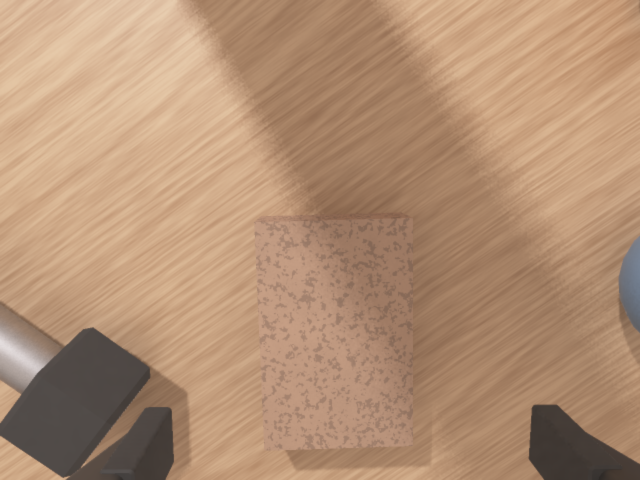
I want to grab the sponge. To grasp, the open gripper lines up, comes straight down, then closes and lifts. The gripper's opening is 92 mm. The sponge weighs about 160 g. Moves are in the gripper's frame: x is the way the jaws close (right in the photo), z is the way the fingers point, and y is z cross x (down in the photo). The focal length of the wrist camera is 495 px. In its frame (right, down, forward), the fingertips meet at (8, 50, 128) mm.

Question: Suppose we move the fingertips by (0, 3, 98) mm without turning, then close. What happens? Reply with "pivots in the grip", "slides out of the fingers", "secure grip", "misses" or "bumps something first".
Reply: secure grip
